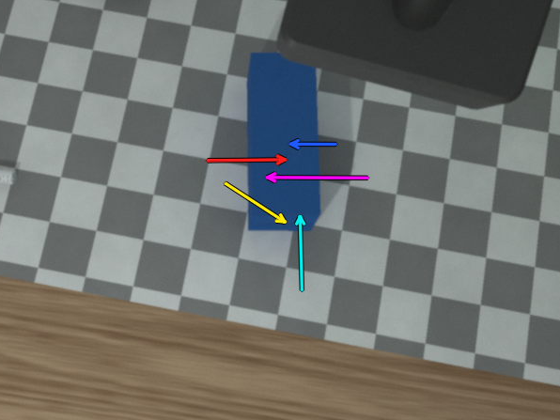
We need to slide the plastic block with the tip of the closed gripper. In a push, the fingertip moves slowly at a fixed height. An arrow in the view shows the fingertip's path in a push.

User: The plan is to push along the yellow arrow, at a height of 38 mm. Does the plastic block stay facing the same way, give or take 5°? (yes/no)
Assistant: no
